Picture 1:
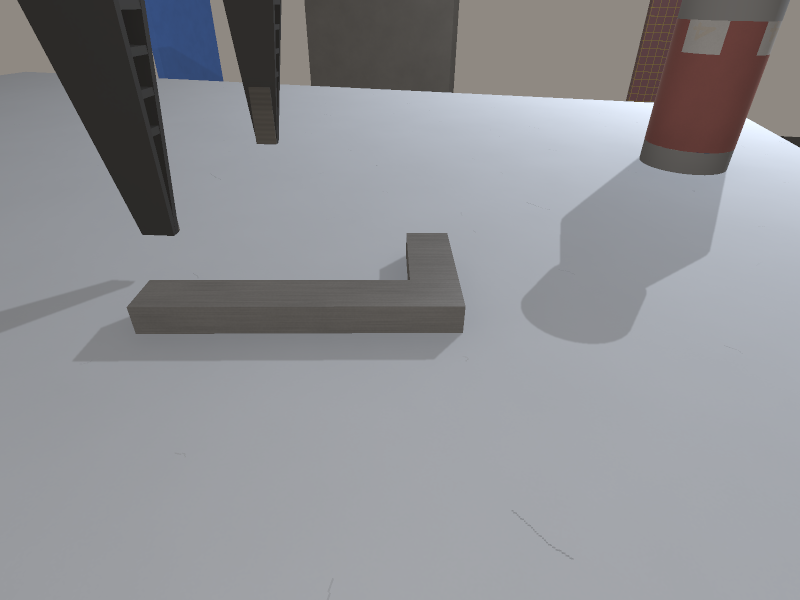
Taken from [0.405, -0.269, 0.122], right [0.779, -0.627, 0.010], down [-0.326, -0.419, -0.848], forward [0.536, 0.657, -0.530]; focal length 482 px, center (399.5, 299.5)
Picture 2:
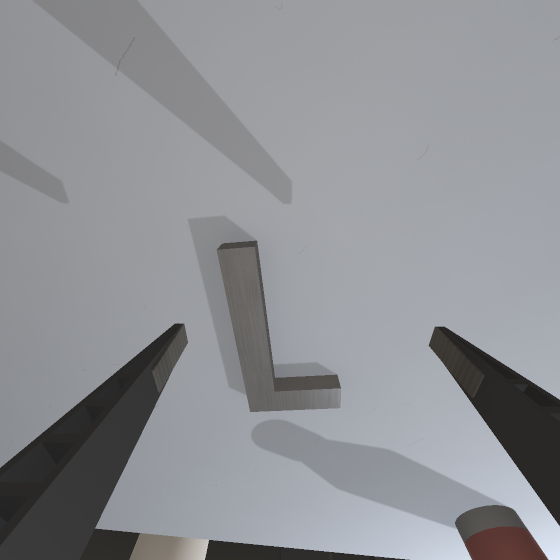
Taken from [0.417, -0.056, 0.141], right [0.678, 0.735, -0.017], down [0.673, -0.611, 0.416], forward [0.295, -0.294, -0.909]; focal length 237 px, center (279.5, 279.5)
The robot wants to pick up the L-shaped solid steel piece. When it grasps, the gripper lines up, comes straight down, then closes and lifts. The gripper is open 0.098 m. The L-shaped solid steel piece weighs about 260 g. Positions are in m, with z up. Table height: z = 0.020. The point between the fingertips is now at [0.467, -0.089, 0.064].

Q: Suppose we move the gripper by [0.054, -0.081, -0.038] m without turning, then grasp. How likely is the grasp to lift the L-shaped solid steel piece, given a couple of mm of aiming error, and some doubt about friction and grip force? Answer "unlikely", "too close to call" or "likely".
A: unlikely
